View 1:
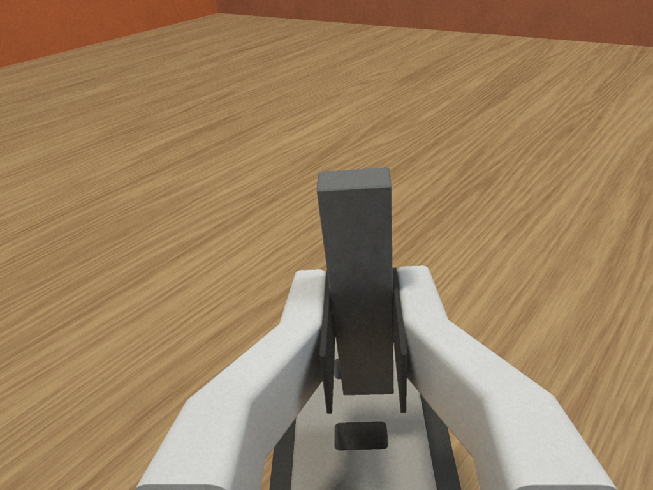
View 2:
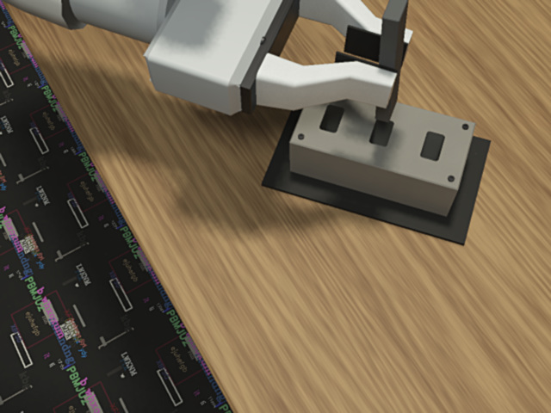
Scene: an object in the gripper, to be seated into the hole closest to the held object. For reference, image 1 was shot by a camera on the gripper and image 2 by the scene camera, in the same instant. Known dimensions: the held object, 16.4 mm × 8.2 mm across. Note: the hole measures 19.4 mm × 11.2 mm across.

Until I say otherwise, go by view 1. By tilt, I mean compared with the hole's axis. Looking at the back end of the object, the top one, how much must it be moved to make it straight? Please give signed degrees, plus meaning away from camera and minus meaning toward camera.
+4°
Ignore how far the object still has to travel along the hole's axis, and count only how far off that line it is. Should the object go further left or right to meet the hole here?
left
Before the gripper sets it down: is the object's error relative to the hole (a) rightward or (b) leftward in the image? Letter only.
a
